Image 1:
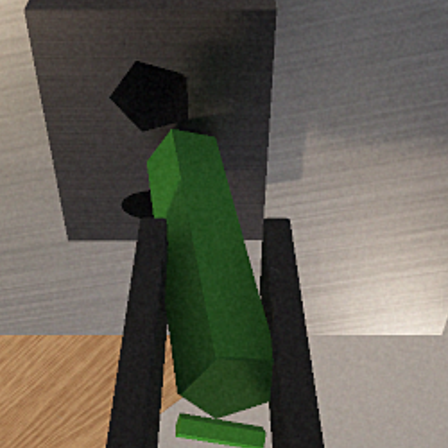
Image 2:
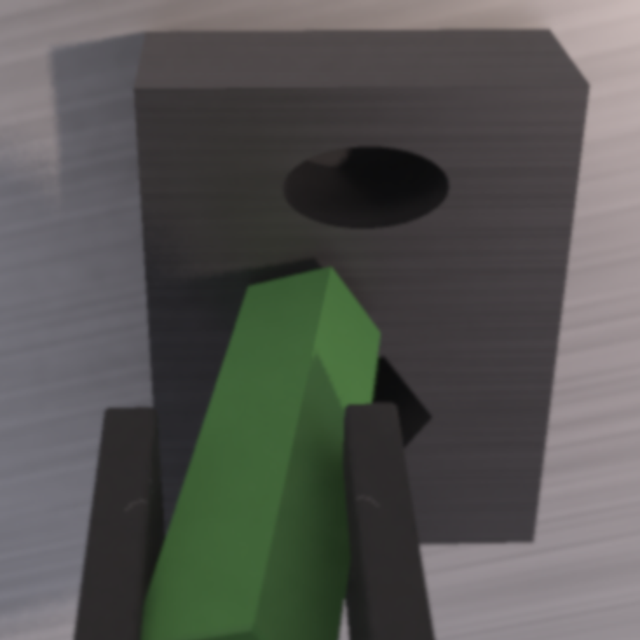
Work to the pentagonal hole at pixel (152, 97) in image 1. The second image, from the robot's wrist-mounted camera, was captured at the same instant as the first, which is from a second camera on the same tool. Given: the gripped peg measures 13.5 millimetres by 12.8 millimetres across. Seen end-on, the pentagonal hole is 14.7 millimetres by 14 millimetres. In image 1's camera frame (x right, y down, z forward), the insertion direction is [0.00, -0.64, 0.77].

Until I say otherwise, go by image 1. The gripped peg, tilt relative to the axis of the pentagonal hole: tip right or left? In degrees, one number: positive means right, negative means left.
-9
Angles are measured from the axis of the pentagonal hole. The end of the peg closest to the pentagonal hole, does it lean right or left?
It leans left.
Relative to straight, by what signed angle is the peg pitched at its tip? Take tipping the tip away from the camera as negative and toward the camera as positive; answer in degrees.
-2°
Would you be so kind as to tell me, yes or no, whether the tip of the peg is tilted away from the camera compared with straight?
Yes
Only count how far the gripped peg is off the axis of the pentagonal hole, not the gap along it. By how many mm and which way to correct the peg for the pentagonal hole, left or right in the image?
6.8 mm left
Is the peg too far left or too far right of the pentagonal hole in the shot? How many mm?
Right, 6.8 mm
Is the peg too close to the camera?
No.
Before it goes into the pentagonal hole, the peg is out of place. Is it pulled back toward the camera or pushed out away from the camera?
Pushed out
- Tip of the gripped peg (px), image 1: [184, 157]
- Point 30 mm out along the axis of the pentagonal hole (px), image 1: [137, 207]
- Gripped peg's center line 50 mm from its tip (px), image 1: [230, 380]
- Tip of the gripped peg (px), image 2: [307, 327]
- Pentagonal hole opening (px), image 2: [358, 418]
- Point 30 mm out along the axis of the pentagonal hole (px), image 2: [385, 606]
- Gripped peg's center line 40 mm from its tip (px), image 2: [246, 591]
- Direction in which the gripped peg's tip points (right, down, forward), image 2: [0.12, -0.53, 0.84]
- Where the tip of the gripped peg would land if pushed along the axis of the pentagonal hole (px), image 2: [306, 317]
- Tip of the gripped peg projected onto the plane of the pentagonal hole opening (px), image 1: [185, 151]
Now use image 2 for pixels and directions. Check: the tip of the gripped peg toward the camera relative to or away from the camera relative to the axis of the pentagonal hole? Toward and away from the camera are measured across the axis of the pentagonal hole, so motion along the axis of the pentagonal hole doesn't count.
Toward
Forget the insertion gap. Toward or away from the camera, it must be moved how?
Away from the camera
